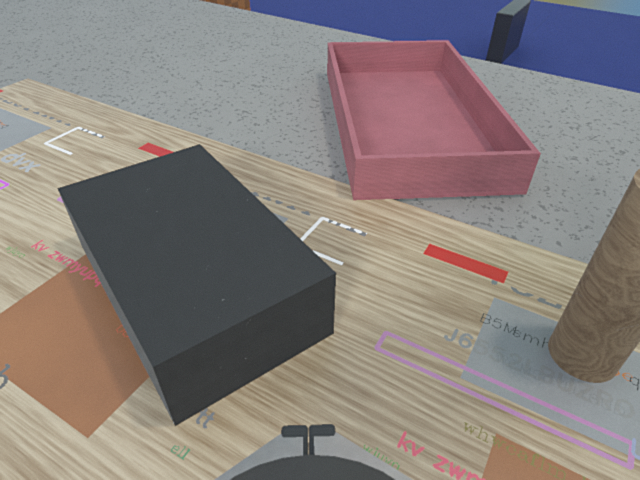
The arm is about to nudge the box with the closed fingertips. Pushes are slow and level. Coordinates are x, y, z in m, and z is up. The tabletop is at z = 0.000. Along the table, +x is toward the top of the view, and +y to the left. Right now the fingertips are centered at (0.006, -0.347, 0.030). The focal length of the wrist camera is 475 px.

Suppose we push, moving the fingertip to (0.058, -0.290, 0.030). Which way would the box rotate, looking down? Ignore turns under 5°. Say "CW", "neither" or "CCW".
CW

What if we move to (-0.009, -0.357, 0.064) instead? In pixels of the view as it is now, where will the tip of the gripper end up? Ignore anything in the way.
(344, 434)

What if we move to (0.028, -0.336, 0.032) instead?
(280, 377)
